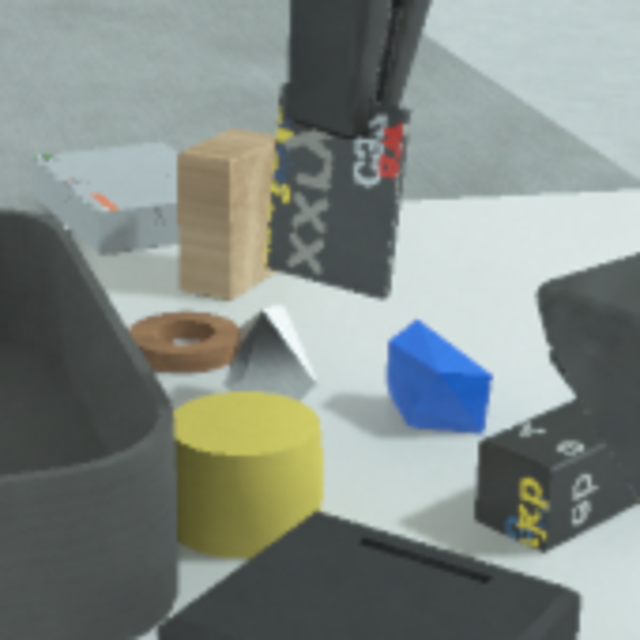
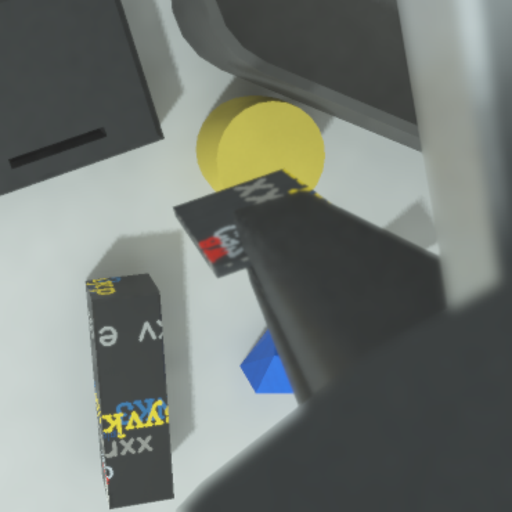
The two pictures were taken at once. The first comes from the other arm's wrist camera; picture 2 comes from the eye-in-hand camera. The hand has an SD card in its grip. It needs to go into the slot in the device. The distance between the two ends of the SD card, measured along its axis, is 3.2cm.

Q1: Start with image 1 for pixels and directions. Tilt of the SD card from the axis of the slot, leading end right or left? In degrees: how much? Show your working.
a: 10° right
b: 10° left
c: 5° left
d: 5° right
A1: Leading end at [325, 283]
20 mm back along its center line: [337, 168]
If it were straight, that would be at [327, 169]
The difference has a component of 10.0 px right
At about 6.03 px/mm, that's 10.0 / 6.03 = 1.7 mm
Its rear end leans asin(1.7 / 20) = 5° that way, so its leading end points left
Answer: c
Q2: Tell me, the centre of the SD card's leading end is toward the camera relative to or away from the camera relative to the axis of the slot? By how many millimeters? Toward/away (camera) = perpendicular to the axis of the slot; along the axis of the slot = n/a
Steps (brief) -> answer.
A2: Leading end at [325, 283], slot at [423, 559]
Gap along the axis ≈ 37.9 mm
Pushed straight in, it lands at [323, 482]
Its miss has a component of 75.0 px away from the camera
Scale that way ≈ 2.75 px/mm
Offset = 75.0 / 2.75 = 27.3 mm
Answer: away, 27.3 mm
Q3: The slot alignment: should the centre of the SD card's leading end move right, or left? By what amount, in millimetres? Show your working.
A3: Leading end at [325, 283], slot at [423, 559]
Gap along the axis ≈ 37.9 mm
Pushed straight in, it lands at [323, 482]
Its miss has a component of 102.5 px left
Scale that way ≈ 5.8 px/mm
Offset = 102.5 / 5.8 = 17.7 mm
Answer: right, 17.7 mm
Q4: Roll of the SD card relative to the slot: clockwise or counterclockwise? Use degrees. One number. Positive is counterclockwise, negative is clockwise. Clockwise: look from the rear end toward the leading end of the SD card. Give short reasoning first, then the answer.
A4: Across its leading end, its midline runs from [267, 267] to [386, 299]
Matched to the slot, that would run from [267, 267] to [386, 299]
So it's rolled about 0°
Answer: 0
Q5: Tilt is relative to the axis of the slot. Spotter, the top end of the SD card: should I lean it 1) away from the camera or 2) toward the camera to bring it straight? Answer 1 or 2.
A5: 2
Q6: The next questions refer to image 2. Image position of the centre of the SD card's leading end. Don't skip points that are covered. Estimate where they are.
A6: [229, 191]
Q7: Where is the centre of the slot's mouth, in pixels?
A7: [58, 147]
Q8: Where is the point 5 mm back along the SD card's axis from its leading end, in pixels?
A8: [236, 199]
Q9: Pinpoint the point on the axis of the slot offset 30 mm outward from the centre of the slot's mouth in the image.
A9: [67, 165]
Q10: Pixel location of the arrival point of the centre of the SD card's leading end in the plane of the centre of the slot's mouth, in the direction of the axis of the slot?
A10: [186, 165]
